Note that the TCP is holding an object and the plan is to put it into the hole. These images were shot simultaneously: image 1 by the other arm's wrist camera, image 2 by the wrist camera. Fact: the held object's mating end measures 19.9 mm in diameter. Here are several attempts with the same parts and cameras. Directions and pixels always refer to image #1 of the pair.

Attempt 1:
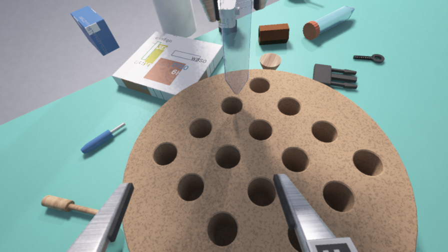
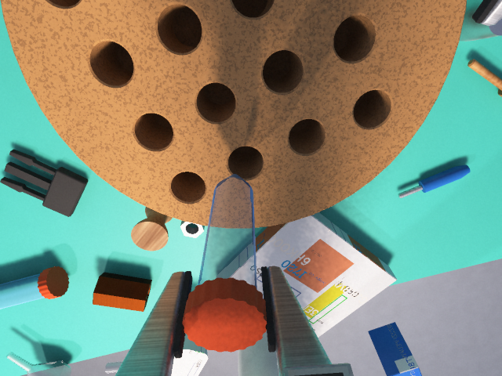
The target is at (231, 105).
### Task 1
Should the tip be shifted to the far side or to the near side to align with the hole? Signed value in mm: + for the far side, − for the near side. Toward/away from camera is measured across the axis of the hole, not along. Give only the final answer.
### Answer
-5.1
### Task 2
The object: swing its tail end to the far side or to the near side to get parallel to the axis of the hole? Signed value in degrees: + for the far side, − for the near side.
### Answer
-2
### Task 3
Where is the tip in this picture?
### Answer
(236, 92)

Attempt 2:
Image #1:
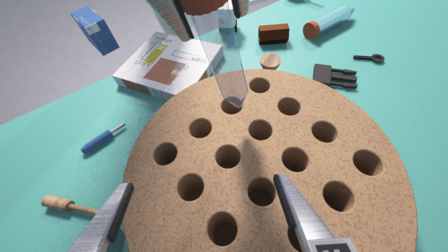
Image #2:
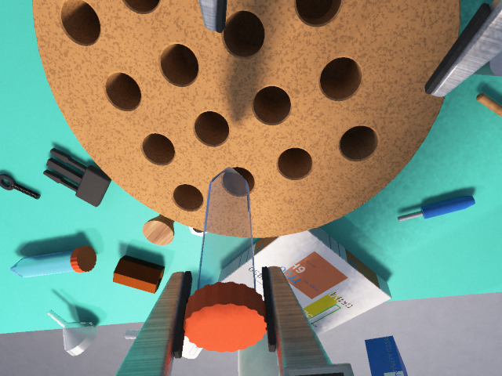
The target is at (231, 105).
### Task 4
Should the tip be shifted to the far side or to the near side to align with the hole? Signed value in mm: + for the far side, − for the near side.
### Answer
18.7
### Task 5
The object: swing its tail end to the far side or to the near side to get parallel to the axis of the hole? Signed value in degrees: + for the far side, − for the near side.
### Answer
1
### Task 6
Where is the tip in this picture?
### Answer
(239, 105)

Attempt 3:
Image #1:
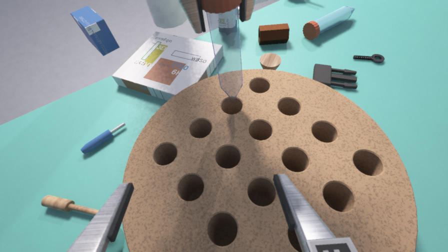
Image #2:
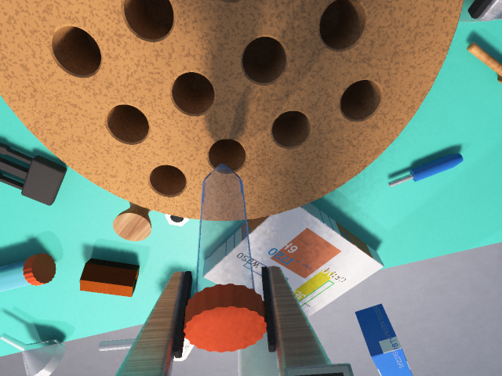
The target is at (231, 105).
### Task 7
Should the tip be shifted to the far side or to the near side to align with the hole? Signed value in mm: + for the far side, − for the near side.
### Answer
-3.3
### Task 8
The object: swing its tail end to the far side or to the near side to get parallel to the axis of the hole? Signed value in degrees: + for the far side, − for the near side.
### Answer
-1
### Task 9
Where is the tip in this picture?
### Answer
(233, 97)

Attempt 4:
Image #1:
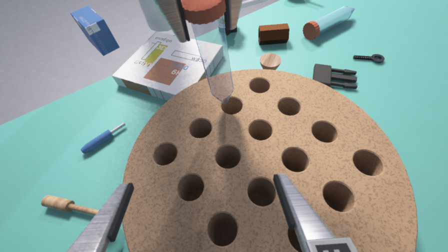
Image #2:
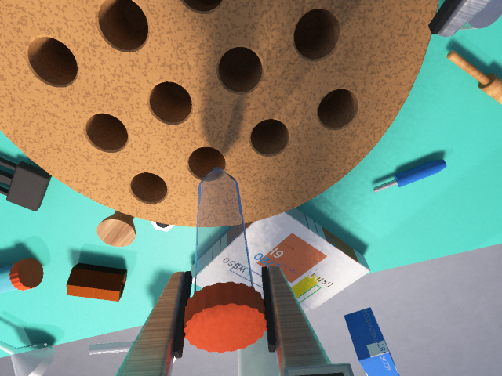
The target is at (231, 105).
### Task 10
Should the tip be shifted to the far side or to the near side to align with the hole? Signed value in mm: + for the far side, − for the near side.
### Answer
0.7
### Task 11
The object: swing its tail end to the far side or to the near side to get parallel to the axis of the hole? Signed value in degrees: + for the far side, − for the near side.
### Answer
1
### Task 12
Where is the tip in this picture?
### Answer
(225, 102)

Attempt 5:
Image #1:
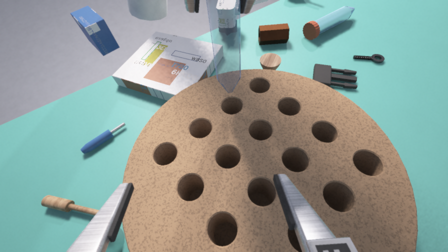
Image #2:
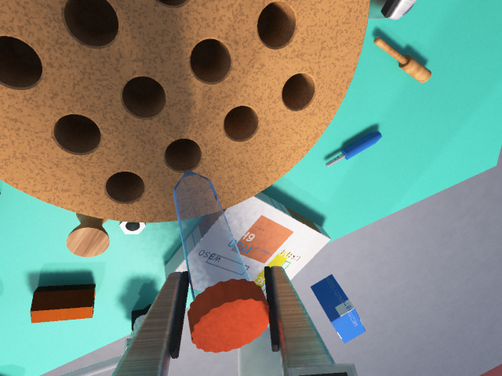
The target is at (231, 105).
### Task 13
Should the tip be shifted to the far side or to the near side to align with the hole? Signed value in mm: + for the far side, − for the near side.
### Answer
-2.7
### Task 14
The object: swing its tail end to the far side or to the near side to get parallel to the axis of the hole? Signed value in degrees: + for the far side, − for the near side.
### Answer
0
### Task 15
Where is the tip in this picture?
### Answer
(229, 91)
